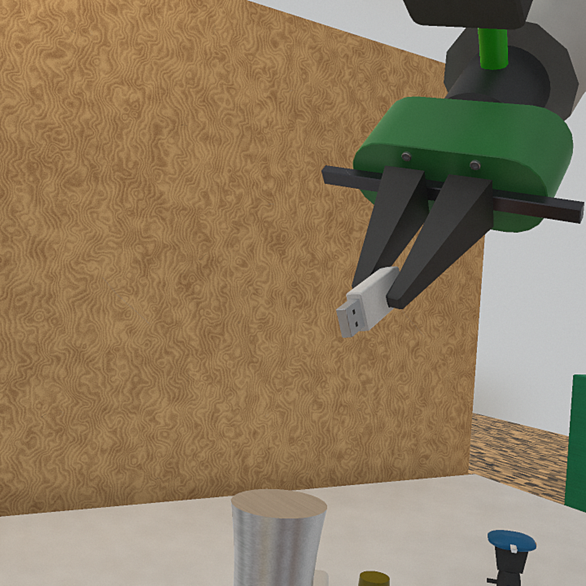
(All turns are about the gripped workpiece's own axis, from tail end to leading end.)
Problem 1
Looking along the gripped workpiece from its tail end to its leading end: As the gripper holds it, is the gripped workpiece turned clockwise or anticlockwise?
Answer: Clockwise
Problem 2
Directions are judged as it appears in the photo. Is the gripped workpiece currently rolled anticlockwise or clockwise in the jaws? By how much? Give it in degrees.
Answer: Anticlockwise, 15°
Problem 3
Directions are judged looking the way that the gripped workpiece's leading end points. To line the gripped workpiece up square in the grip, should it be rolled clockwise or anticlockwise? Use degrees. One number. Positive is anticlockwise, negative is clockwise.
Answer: +15
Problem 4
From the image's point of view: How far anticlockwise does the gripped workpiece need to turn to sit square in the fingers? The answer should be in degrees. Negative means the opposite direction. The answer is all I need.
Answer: -15
